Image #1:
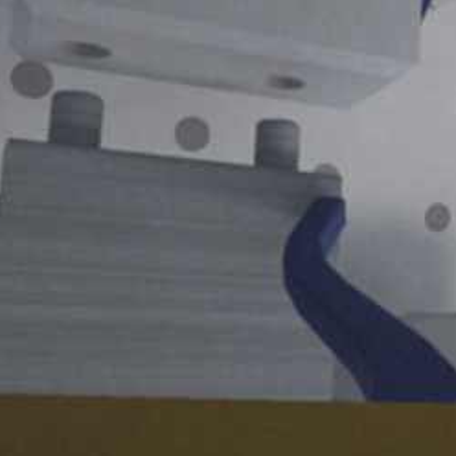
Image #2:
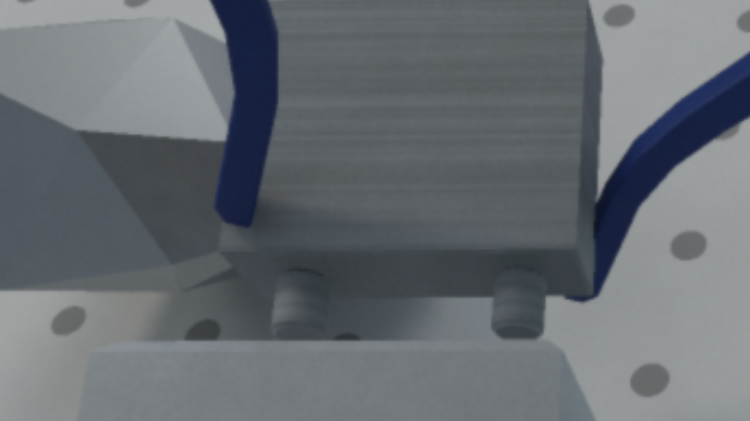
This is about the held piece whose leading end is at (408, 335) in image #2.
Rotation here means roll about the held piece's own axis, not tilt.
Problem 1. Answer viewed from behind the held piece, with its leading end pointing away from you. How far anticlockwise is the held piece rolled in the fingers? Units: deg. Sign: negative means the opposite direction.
-30
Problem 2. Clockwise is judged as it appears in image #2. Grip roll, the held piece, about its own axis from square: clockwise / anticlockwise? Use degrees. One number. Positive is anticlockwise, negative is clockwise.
+30
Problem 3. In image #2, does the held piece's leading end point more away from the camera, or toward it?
toward
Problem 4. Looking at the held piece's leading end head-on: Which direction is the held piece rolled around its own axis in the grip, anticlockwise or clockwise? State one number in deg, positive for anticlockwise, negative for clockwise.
+30
